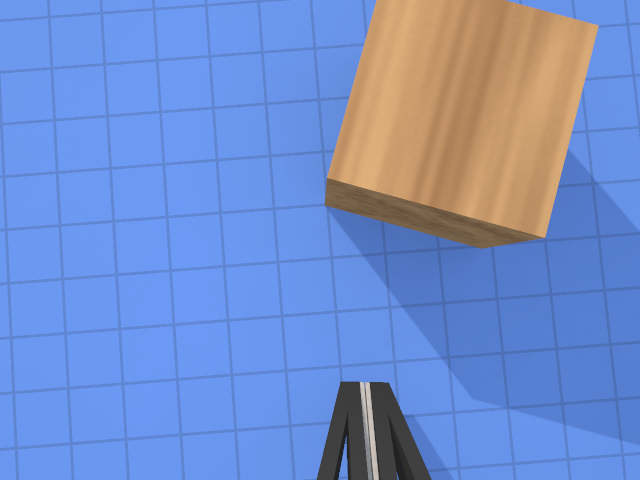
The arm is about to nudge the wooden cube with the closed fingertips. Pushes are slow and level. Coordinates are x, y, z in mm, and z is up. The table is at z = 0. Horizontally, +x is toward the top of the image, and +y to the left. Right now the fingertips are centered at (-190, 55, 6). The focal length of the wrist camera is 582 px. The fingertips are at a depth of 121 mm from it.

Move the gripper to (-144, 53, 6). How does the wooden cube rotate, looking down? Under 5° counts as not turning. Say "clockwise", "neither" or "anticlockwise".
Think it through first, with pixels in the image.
The push goes from (364, 390) to (372, 167).
In the image, it goes mostly up.
The center of mass is at (440, 129). Projected to the push's height, it's at (428, 143).
The push's line passes left of the center of mass.
Pushing up, left of the center of mass, turns it clockwise.
Answer: clockwise

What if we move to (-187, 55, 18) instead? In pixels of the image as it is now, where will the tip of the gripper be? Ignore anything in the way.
(369, 385)

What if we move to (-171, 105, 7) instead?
(122, 297)
